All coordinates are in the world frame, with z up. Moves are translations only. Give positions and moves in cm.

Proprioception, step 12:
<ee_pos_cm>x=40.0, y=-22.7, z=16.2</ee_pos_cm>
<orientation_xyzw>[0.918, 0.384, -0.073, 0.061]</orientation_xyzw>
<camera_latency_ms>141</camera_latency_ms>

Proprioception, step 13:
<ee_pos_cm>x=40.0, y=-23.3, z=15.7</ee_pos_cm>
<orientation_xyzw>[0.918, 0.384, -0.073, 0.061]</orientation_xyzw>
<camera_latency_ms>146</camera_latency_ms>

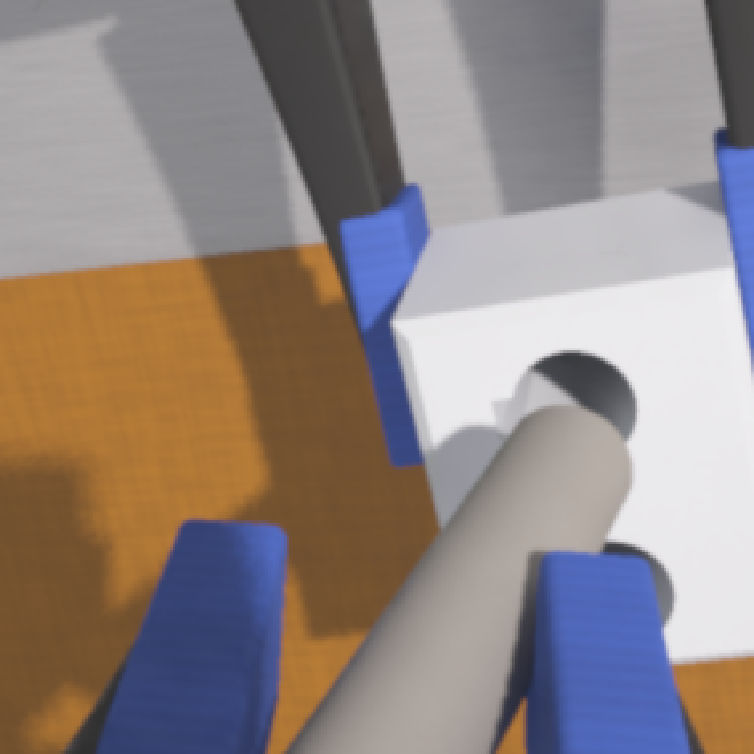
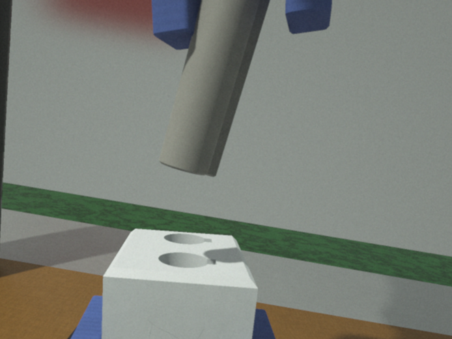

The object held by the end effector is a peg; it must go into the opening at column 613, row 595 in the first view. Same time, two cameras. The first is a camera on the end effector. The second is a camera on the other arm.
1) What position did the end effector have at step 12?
x=40.0, y=-22.7, z=16.2

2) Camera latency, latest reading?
146 ms
